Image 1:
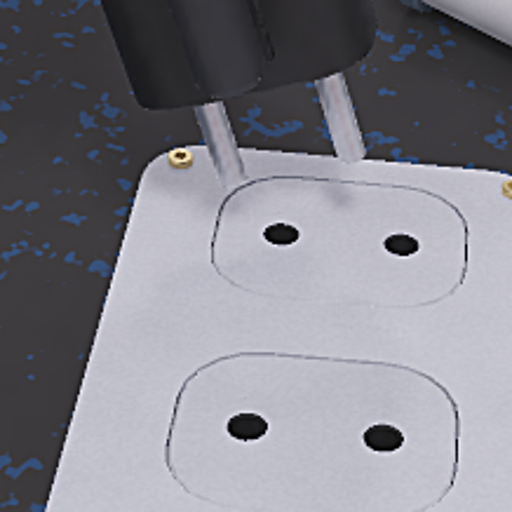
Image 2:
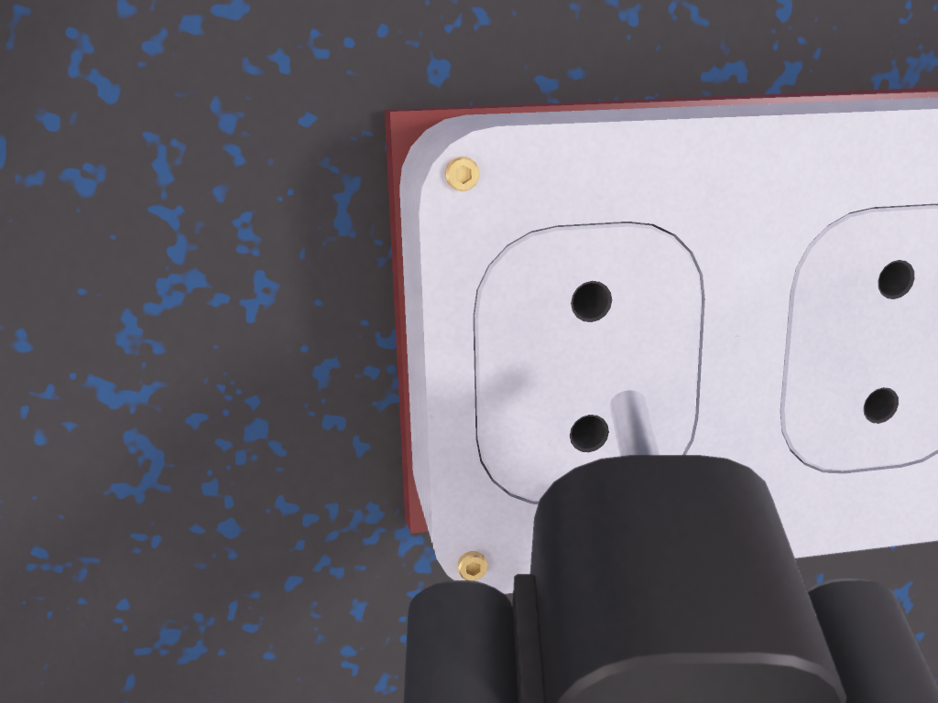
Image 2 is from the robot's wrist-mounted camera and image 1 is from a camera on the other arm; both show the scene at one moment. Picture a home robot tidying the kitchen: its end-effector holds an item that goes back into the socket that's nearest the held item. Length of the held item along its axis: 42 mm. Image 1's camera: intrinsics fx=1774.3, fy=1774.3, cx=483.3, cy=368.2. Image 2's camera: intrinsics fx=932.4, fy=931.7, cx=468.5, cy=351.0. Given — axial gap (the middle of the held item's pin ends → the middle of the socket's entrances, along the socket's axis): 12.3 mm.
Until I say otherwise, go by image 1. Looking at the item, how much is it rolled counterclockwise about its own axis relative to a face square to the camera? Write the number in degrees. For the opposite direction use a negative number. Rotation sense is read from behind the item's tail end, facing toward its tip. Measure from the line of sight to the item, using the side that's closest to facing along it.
-14
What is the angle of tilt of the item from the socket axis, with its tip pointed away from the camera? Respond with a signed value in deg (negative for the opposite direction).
-11
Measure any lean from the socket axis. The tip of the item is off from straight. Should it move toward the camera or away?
away
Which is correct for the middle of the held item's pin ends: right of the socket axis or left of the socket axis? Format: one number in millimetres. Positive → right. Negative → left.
-8
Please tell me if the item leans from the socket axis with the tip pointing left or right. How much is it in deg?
right, 18°
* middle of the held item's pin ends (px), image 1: [293, 171]
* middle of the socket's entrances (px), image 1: [341, 239]
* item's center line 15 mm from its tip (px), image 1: [264, 81]
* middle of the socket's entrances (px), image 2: [590, 369]
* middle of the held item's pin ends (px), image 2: [619, 459]
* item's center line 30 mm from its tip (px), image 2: [660, 666]
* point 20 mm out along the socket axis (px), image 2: [642, 424]
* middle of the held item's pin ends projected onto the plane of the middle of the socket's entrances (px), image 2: [589, 422]
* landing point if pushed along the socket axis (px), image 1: [291, 235]
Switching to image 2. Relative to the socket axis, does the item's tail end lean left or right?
left
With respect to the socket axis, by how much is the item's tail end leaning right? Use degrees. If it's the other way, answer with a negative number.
-9
